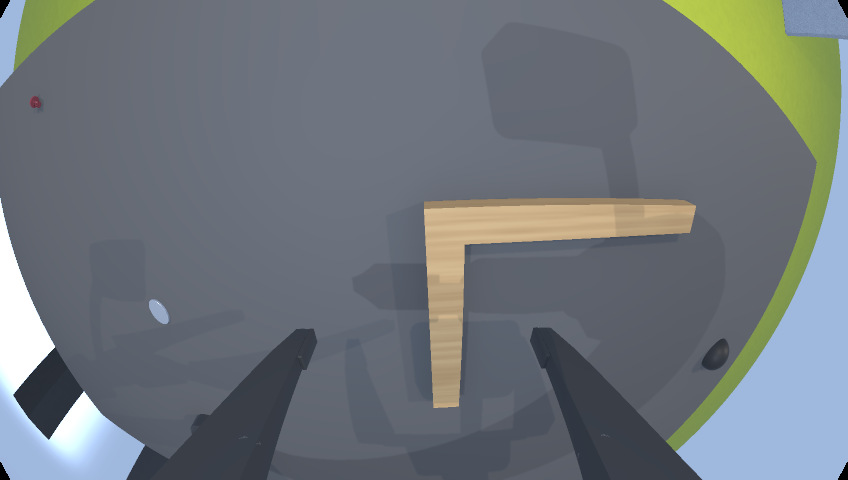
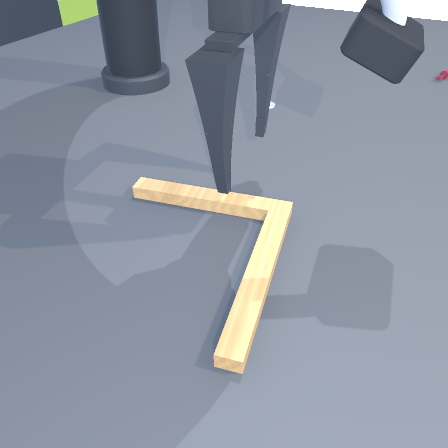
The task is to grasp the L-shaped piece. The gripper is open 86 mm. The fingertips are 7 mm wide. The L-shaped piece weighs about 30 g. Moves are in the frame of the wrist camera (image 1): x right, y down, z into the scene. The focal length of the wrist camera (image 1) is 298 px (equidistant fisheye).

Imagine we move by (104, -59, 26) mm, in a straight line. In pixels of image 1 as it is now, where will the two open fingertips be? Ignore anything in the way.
(548, 196) and (667, 203)

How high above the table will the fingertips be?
-7 mm

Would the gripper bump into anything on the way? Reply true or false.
true
